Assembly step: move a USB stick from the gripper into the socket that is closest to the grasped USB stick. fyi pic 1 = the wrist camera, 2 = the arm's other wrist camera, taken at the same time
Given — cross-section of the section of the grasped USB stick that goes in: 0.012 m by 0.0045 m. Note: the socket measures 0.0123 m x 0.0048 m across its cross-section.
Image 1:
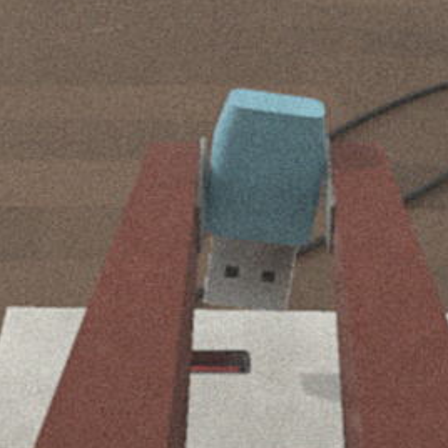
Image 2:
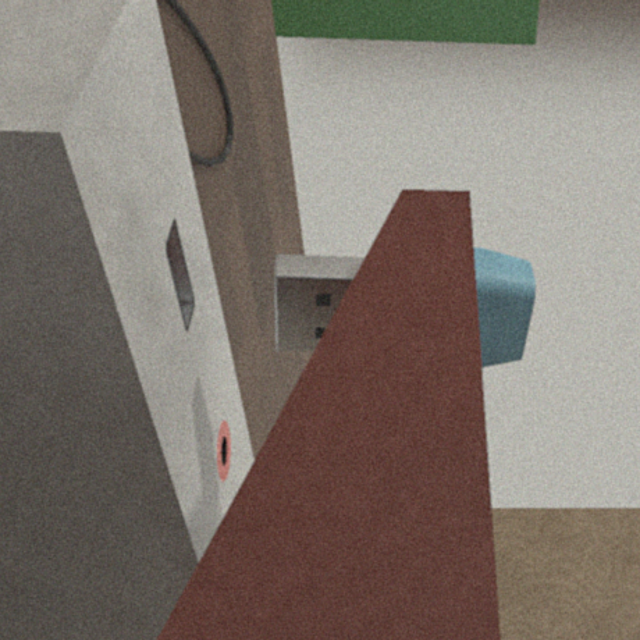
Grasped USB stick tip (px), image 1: (244, 300)
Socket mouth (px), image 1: (206, 361)
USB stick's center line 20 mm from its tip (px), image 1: (264, 177)
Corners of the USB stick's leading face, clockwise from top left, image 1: (204, 288), (284, 298), (285, 313), (203, 303)
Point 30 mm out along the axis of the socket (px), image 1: (212, 187)
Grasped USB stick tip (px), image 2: (275, 303)
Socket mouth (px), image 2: (180, 276)
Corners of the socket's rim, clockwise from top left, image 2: (174, 221), (194, 302), (186, 329), (166, 247)
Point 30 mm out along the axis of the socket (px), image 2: (438, 280)
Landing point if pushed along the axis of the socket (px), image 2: (191, 302)
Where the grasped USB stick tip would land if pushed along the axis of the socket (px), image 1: (241, 355)

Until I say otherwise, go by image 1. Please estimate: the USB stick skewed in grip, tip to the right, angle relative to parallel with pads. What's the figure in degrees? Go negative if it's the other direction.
-9

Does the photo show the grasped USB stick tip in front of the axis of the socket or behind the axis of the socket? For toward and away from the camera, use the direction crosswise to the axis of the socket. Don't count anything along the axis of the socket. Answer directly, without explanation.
Behind

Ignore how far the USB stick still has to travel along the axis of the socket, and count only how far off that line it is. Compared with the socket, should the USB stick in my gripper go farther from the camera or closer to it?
It should go closer to the camera.

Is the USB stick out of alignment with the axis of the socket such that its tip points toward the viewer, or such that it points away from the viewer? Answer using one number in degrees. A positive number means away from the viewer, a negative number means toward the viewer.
-5

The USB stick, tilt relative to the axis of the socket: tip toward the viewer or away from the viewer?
Toward

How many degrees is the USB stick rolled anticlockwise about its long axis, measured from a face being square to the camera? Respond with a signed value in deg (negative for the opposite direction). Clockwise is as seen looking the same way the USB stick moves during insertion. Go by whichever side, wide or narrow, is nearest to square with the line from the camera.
4

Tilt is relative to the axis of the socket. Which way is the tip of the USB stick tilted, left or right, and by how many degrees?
Left, 5 degrees

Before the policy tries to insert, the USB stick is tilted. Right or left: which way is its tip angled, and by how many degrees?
Left, 5 degrees

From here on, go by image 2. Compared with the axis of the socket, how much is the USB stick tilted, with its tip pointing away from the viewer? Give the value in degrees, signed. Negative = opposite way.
-7

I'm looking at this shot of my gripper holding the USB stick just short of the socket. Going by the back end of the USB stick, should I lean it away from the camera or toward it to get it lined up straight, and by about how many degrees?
Toward the camera, 7°

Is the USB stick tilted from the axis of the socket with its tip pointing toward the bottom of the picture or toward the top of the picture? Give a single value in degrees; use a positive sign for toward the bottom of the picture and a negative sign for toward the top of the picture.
-1
